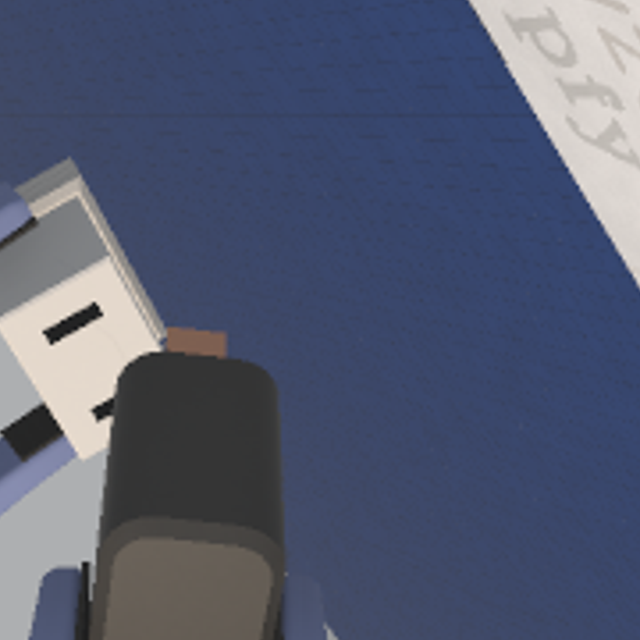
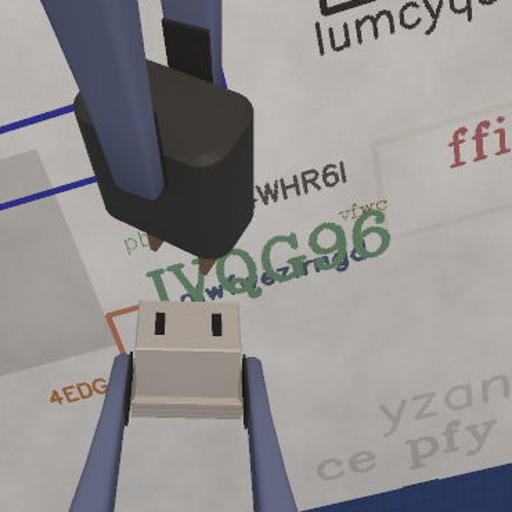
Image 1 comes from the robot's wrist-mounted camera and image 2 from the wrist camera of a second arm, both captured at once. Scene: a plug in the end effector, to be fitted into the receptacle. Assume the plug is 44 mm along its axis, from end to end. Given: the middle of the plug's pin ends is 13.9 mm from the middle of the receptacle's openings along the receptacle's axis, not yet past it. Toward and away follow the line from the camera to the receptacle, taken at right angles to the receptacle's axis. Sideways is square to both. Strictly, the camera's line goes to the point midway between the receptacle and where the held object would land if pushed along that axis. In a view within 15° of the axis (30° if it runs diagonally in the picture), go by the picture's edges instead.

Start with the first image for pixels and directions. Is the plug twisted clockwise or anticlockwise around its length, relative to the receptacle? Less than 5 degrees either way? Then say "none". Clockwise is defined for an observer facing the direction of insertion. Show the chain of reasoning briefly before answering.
Across its leading end, its midline runs from (160, 379) to (217, 386)
Matched to the receptacle, that would run from (163, 392) to (215, 373)
So it's rolled about 31° clockwise
Final answer: clockwise

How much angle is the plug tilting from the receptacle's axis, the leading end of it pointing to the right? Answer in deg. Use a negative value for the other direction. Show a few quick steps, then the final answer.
Leading end at (189, 382)
30 mm back along its center line: (183, 554)
If it were straight, that would be at (277, 539)
The difference has a component of 90.8 px to the left
At about 10.36 px/mm, that's 90.8 / 10.36 = 8.8 mm
Its back end leans asin(8.8 / 30) = 17° that way, so its leading end points to the right
Final answer: 17

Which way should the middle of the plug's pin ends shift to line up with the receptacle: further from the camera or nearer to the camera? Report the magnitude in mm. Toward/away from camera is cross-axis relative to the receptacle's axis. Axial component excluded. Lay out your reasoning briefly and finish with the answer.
The first image: leading end at (189, 382), receptacle at (96, 363)
The second image: leading end at (185, 252), receptacle at (188, 324)
Let g be the gap along the axis, d the offset away from the first image's camera, and s the offset to the right in the first image
s ≈ 8.2 mm
In the first image it looks 6.4 mm out along the axis: 0.55 g + 0.83 d - 0.03 s = 6.4
In the second image it looks 15.5 mm out along the axis: 0.69 g - 0.02 d + 0.72 s = 15.5
Solving: g = 13.9 mm, d = -1.2 mm
Final answer: further, 1.2 mm

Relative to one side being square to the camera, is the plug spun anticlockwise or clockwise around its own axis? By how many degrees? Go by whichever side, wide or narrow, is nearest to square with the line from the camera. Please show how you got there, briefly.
Across its leading end, its midline runs from (160, 379) to (217, 386)
Square to the camera, that would run from (160, 381) to (217, 383)
So it's rolled about 5° clockwise
Final answer: clockwise, 5 degrees
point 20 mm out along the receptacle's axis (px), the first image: (142, 455)
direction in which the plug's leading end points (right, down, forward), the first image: [0.02, -0.60, 0.80]
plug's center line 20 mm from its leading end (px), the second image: (176, 195)
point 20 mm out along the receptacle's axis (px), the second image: (190, 256)
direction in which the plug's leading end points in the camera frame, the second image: [0.10, 0.46, 0.88]
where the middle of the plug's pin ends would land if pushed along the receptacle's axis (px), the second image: (184, 298)
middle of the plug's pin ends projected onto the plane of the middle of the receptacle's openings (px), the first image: (155, 322)

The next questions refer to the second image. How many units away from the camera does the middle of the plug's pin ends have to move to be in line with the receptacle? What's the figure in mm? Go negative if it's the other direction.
-8.3

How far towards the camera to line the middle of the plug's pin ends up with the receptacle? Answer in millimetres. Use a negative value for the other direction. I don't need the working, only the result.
8.3

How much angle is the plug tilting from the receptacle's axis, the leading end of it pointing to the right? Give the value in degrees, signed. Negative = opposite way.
6

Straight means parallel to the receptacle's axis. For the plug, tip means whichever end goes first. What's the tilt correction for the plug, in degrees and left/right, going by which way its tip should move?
6° left
